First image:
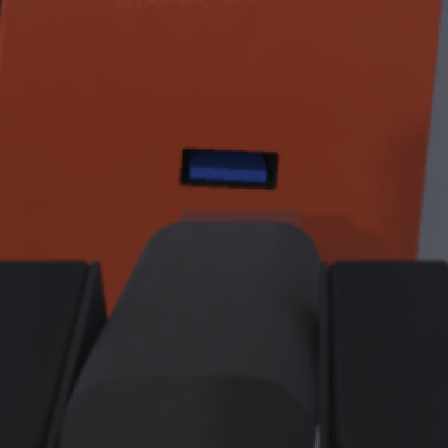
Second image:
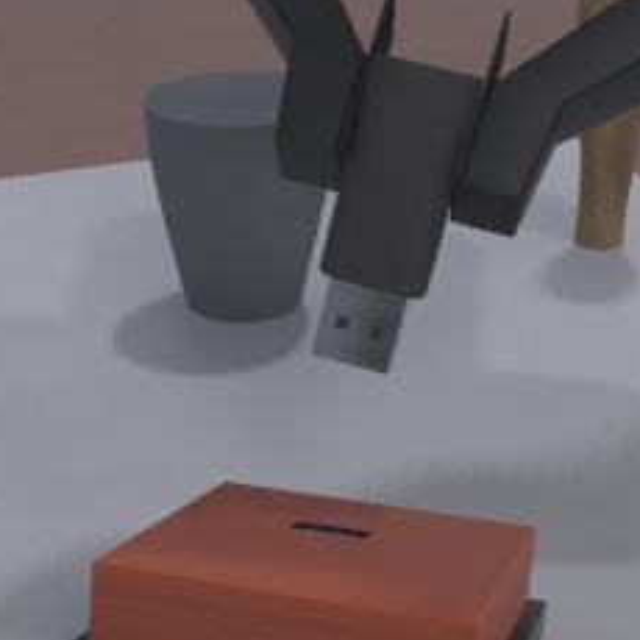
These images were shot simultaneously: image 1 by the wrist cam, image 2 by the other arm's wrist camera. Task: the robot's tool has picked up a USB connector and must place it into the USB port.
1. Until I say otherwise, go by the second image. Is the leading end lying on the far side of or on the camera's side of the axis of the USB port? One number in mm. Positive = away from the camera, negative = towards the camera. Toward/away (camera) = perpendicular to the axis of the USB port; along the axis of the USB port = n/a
-1.2
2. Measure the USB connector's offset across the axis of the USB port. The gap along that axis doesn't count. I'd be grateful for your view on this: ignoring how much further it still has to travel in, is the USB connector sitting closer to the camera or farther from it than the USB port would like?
closer
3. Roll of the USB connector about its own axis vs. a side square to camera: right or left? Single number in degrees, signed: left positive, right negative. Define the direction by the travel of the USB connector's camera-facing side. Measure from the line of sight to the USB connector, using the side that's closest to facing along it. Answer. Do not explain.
6.3
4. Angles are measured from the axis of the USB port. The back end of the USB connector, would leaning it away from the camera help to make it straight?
Yes
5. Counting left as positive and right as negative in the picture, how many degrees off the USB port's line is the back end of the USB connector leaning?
-8.9°
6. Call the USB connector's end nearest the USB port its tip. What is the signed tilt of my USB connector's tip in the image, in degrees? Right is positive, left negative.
-8.9°
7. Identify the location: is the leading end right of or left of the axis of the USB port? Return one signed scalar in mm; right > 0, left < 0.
0.5
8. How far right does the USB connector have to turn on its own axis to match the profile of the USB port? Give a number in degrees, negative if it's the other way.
-5.3
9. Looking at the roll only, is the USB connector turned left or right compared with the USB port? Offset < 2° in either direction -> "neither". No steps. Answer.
right
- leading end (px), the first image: [241, 230]
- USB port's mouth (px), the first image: [229, 169]
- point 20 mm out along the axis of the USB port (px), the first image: [242, 220]
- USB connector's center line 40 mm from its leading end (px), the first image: [193, 423]
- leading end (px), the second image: [351, 362]
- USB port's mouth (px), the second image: [331, 530]
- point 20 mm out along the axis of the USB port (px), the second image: [343, 404]
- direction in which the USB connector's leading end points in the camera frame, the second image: [-0.22, 0.91, 0.35]
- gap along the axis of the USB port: 26.7 mm
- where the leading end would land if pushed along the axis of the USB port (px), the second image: [334, 532]
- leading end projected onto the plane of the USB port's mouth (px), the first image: [224, 160]
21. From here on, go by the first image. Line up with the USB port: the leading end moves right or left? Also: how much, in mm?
right, 0.4 mm
